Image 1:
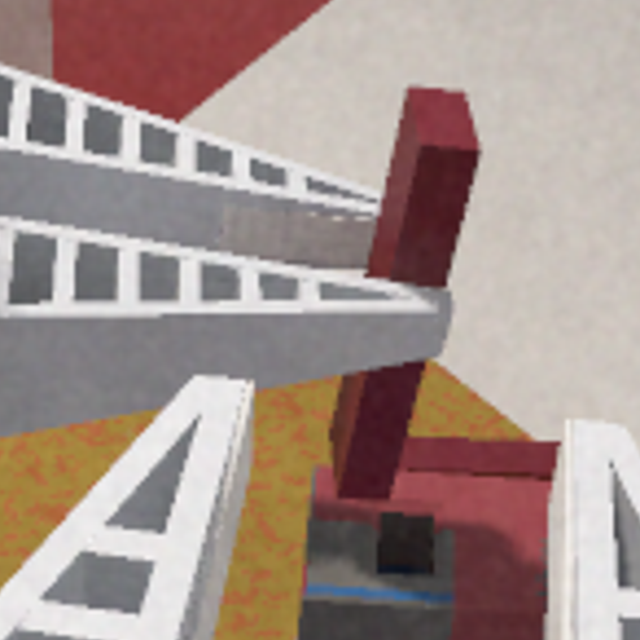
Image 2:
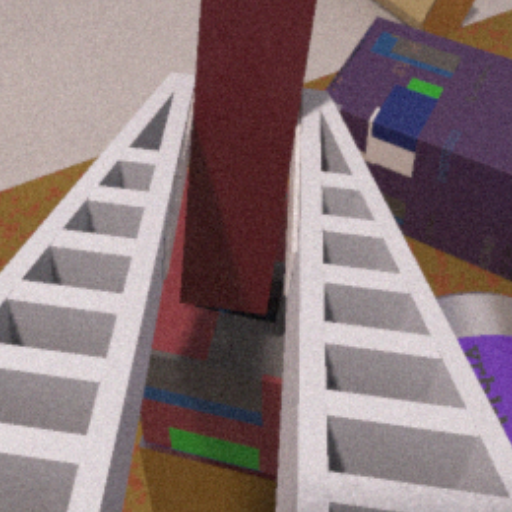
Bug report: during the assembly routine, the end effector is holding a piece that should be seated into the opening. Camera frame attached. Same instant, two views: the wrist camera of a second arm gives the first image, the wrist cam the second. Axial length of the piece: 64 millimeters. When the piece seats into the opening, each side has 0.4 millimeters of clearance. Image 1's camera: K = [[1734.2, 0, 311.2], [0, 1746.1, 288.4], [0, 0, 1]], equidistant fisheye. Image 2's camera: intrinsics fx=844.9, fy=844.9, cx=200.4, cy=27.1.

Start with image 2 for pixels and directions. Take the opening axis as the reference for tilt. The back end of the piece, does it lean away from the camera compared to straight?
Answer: Yes
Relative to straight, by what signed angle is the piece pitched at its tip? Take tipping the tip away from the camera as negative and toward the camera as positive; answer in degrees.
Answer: +5°
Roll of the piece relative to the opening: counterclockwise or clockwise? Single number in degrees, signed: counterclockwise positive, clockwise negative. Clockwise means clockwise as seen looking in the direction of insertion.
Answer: 8
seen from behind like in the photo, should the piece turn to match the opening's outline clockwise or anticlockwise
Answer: clockwise
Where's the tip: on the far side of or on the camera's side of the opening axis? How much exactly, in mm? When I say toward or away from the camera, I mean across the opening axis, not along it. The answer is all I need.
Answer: 8.2 mm to the camera's side
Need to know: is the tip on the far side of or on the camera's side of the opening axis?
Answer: camera's side
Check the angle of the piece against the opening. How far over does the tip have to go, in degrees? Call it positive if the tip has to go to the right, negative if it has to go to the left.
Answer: +6°
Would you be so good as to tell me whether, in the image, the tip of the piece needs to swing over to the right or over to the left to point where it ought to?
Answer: It needs to swing 6° over to the right.
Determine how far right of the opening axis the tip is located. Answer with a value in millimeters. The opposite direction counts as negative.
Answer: -2.6
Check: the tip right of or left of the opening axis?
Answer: left
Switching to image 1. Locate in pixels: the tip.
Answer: [358, 467]
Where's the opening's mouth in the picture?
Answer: [406, 536]
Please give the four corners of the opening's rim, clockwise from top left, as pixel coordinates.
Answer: [380, 503], [435, 507], [434, 569], [377, 565]
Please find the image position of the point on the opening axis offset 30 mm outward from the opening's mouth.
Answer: [422, 382]
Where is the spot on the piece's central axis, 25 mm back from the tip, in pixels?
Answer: [388, 344]
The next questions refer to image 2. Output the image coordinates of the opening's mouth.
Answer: [239, 288]
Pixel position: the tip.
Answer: [224, 289]
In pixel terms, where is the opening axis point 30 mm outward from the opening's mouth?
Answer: [235, 185]
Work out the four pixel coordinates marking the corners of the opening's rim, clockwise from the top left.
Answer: [206, 261], [284, 276], [275, 318], [194, 301]
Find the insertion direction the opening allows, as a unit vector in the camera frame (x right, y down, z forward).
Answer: [0.05, 0.76, 0.64]
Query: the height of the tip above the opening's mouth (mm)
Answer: 12.8
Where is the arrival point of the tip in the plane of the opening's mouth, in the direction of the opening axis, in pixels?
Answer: [227, 329]
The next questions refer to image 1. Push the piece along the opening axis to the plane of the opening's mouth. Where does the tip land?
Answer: [353, 530]
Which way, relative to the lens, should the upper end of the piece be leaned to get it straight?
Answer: Away from the lens
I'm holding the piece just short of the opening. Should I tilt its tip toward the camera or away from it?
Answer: Toward the camera.
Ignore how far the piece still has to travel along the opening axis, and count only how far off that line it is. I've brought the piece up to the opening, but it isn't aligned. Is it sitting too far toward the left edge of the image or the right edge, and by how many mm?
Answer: The left edge, 8.6 mm
